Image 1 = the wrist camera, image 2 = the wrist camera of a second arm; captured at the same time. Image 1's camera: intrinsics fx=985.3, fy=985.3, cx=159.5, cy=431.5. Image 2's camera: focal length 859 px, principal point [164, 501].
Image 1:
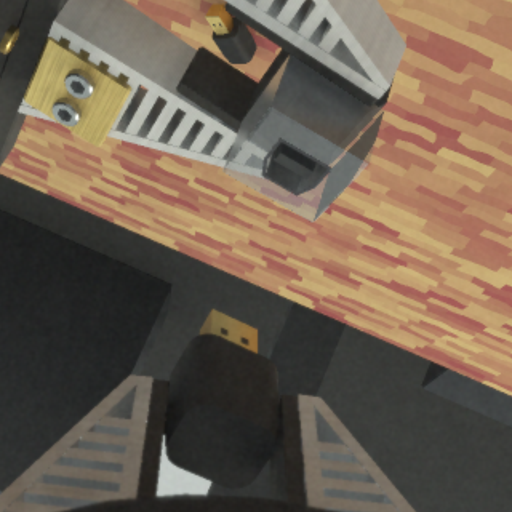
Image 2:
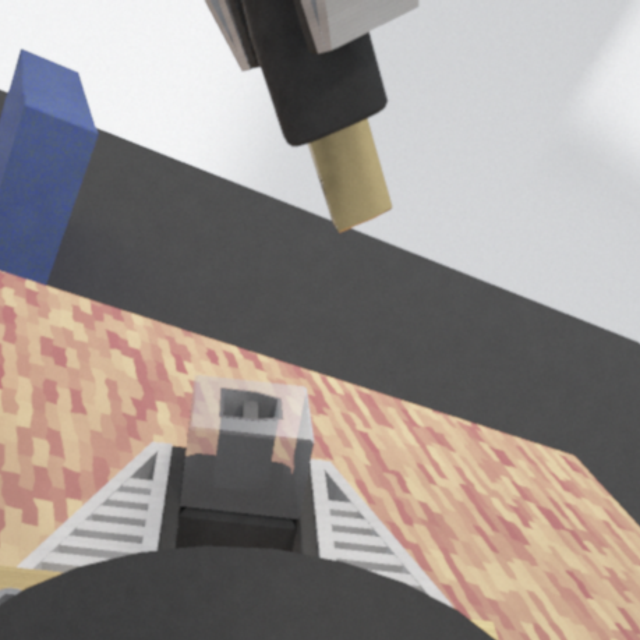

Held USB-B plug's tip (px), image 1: [224, 336]
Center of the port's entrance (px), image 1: [292, 169]
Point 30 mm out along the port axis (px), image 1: [244, 310]
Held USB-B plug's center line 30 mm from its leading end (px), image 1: [220, 447]
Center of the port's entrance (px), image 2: [251, 405]
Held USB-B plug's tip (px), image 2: [362, 215]
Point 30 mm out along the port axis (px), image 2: [283, 195]
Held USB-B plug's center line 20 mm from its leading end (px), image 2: [314, 56]
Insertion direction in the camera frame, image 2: [-0.08, 0.84, 0.54]
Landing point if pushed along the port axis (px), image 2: [322, 409]
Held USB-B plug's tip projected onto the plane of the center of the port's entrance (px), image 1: [268, 208]
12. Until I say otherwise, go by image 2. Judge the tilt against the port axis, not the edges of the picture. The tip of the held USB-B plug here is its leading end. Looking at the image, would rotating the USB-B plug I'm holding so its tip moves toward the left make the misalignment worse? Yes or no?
No
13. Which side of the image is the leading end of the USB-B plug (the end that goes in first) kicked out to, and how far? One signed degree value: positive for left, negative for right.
-28°
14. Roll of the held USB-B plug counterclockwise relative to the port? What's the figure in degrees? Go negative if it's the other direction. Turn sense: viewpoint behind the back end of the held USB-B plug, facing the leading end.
2
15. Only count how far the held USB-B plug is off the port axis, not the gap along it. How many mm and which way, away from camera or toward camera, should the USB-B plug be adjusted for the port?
2 mm toward the camera.
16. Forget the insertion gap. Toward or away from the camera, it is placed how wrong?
Too far away from the camera
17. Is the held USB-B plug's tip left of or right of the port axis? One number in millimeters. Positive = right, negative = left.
10
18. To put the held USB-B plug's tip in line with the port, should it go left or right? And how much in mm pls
Left, 10 mm
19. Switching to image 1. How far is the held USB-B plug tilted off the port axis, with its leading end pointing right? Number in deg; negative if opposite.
-9
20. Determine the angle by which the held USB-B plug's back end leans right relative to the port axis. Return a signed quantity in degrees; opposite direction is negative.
9
